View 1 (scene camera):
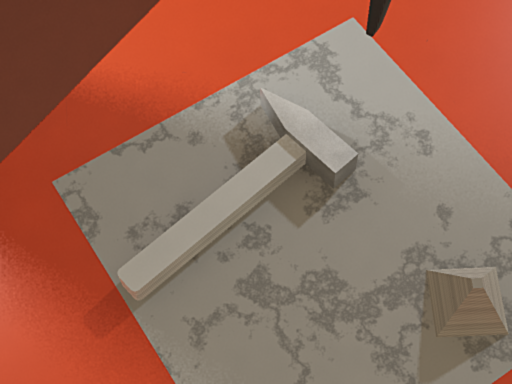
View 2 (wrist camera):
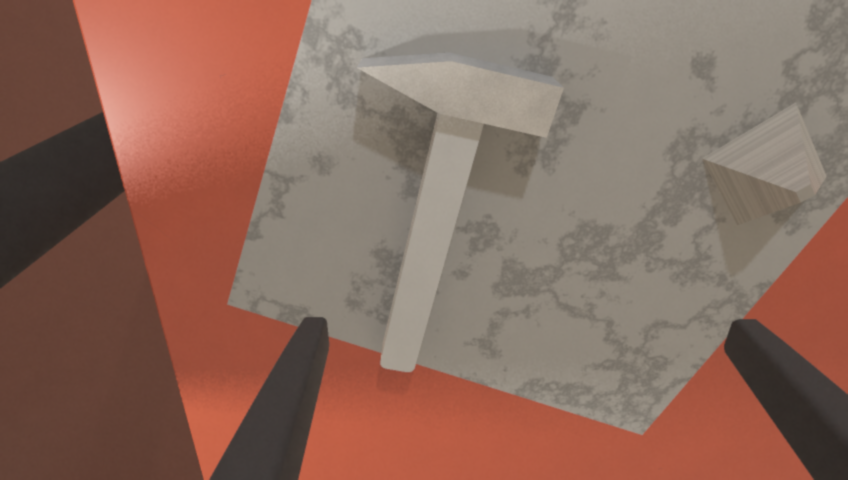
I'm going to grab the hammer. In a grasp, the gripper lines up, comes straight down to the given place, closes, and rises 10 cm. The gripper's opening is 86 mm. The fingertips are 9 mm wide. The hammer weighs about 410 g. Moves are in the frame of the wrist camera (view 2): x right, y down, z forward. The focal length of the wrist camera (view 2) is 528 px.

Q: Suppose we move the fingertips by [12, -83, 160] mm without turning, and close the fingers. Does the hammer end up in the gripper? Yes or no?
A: Yes

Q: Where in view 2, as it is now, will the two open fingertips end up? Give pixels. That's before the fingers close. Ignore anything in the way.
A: [408, 118] and [574, 119]

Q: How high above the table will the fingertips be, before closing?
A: 8 mm

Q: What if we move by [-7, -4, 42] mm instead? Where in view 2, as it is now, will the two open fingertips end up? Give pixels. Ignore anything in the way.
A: [330, 294] and [622, 295]
